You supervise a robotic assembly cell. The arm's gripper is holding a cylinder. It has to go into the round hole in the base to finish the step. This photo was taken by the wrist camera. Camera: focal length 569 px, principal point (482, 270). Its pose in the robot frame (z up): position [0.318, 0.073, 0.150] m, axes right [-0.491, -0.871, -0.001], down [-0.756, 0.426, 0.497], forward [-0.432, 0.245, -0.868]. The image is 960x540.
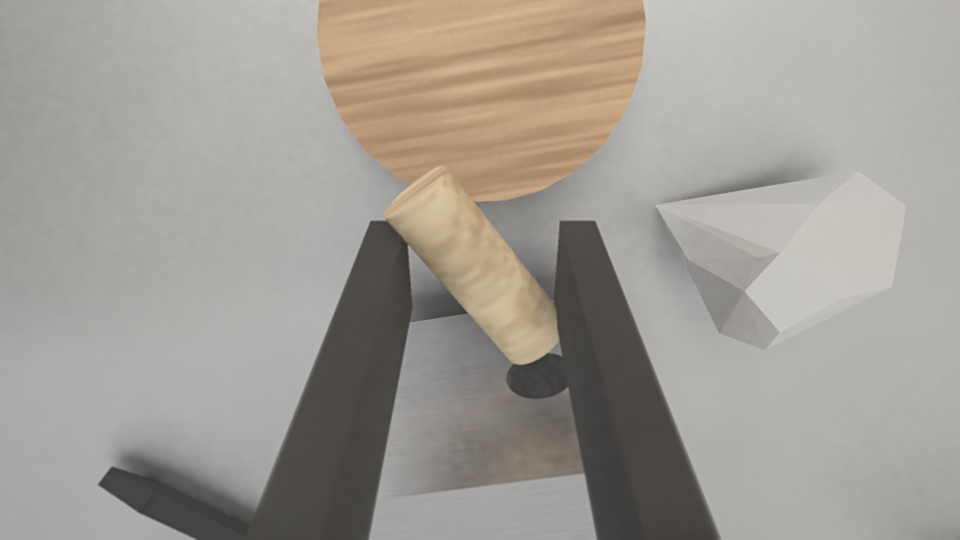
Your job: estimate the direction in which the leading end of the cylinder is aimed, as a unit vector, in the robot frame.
[-0.99, -0.12, 0.03]
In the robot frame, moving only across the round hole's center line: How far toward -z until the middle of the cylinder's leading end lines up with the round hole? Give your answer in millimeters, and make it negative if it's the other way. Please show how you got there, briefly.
Move to the right ≈ -0.7 mm, along [-0.32, -0.95, -0.03]
Move away from the viewer ≈ 2.7 mm, along [0.01, 0.03, -1.00]
z: -0.7 × -0.03 + 2.7 × -1.0 = -2.7 mm
Final answer: 2.7
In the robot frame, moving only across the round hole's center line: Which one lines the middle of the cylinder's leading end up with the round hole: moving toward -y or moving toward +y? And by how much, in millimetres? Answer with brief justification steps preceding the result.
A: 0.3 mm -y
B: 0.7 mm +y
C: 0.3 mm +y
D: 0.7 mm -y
Move to the right ≈ -0.7 mm, along [-0.32, -0.95, -0.03]
Move away from the viewer ≈ 2.7 mm, along [0.01, 0.03, -1.00]
y: -0.7 × -0.95 + 2.7 × 0.03 = 0.7 mm
Final answer: B
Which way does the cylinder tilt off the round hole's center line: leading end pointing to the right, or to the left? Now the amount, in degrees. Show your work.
Leading end at (536, 337)
30 mm back along its center line: (456, 241)
If it were straight, that would be at (515, 219)
The difference has a component of 63.1 px to the left
At about 4.85 px/mm, that's 63.1 / 4.85 = 13.0 mm
Its rear end leans asin(13.0 / 30) = 26° that way, so its leading end points to the right
Final answer: right, 26°
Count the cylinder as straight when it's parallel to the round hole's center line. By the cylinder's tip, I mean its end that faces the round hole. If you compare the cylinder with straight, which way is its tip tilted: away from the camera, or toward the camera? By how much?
Toward the camera, 3 degrees
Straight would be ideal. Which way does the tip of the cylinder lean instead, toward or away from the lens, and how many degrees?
Toward the lens, 3°
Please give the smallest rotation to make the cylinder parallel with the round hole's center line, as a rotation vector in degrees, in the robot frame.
[-1, -2, -26]
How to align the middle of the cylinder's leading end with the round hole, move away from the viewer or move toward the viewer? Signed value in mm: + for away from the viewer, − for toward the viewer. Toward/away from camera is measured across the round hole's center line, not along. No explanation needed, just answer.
2.7
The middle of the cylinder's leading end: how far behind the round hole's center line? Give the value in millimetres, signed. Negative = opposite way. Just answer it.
-2.7
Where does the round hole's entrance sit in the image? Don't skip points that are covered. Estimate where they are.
(539, 374)
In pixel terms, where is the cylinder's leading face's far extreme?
(533, 318)
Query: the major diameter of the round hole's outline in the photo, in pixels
69 px
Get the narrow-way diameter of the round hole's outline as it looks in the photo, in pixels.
45 px
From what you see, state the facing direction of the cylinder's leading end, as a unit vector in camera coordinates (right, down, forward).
[0.59, 0.71, 0.37]
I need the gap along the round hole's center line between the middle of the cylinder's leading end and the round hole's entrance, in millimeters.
13.4 mm
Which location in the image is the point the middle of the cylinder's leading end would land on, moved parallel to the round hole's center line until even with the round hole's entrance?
(543, 381)
